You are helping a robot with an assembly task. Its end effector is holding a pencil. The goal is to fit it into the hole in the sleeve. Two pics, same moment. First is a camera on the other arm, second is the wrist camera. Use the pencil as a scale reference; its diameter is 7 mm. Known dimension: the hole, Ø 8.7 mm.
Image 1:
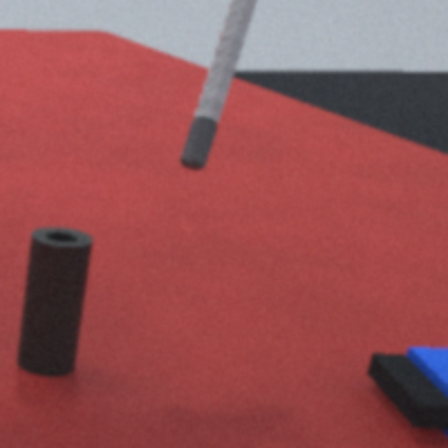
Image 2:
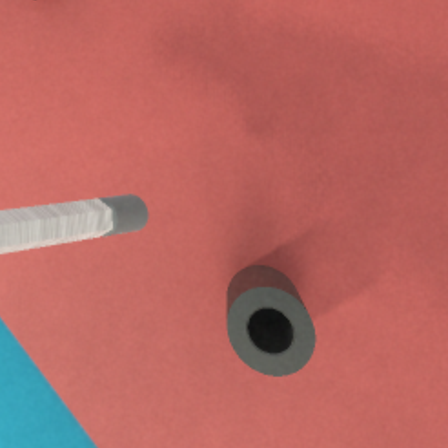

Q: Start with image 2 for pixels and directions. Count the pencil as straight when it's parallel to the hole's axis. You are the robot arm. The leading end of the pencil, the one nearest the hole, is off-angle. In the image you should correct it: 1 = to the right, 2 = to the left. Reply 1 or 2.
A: 2

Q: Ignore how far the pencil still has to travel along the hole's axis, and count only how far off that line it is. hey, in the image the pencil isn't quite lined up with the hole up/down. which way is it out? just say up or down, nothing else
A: up

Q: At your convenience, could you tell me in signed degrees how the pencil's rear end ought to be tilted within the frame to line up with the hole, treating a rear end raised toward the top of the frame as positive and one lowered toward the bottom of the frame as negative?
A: +2°

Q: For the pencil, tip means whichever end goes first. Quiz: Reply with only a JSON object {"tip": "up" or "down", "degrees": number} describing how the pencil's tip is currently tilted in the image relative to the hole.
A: {"tip": "up", "degrees": 2}

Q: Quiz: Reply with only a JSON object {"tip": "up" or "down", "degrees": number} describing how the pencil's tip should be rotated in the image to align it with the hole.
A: {"tip": "down", "degrees": 2}

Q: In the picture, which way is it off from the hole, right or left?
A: left

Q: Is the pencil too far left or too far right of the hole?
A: left

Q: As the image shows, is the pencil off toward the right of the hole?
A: No
